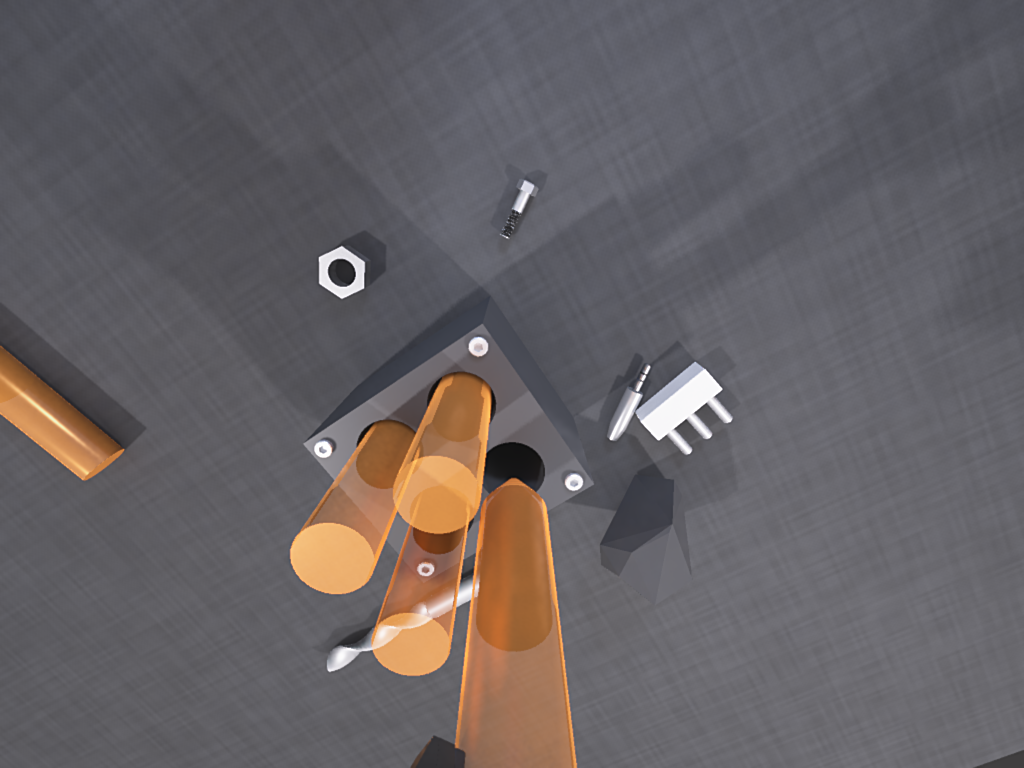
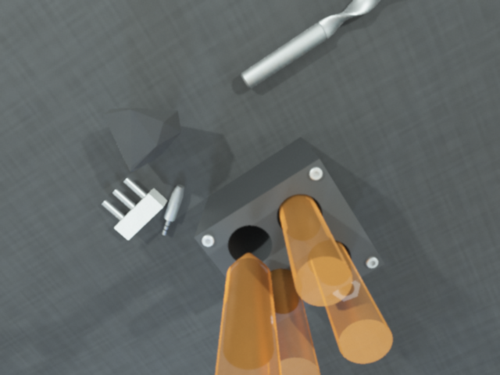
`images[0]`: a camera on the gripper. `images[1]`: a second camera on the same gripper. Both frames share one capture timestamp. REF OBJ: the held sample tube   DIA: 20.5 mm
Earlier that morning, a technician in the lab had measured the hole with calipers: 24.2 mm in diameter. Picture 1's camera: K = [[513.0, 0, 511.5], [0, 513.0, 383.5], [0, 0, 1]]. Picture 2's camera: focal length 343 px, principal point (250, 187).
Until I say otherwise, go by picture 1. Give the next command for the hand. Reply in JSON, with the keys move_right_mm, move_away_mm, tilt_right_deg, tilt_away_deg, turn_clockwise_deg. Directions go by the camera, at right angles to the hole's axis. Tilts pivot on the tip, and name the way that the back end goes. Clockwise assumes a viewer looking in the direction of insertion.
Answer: {"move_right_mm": -0.6, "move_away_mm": 1.1, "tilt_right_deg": 0, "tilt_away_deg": 0, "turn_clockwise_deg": 0}
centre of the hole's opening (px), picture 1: (512, 472)
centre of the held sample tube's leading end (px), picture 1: (513, 485)
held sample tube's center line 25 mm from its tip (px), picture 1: (513, 526)
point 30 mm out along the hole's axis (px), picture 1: (511, 518)
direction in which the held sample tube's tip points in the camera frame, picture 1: [0.00, -0.31, 0.95]
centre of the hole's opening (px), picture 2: (249, 245)
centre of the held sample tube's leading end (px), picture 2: (248, 257)
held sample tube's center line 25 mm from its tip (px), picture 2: (248, 285)
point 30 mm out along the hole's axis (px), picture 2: (250, 275)
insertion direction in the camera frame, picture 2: [0.00, -0.30, 0.95]
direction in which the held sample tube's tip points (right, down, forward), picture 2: [0.00, -0.30, 0.95]
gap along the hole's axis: 11 mm
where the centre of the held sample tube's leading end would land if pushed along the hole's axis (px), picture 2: (248, 247)
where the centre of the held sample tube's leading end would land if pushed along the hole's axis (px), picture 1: (513, 469)
